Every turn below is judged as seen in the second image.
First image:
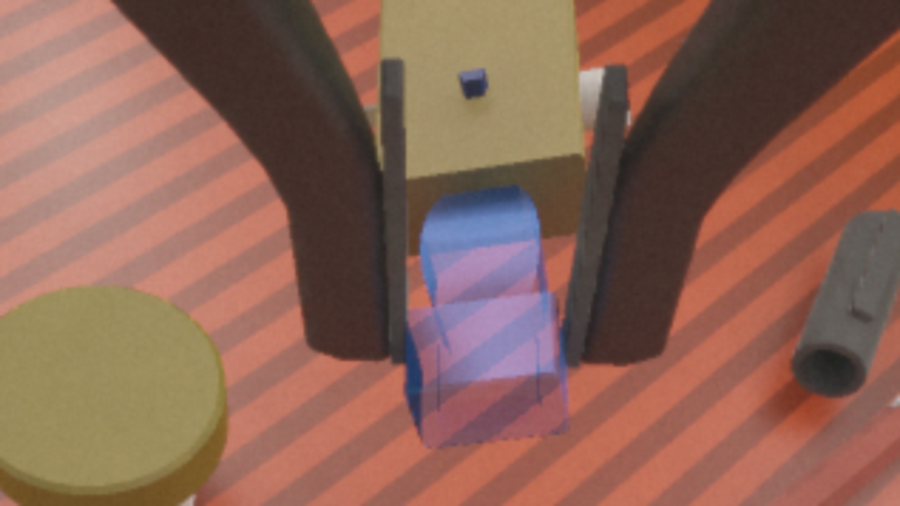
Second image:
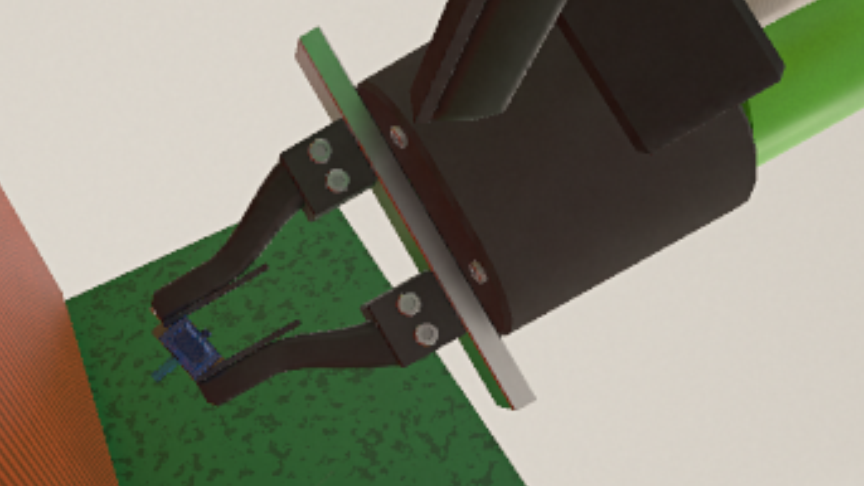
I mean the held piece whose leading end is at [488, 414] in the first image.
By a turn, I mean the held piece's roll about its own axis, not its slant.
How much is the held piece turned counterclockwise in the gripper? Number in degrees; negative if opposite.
+12
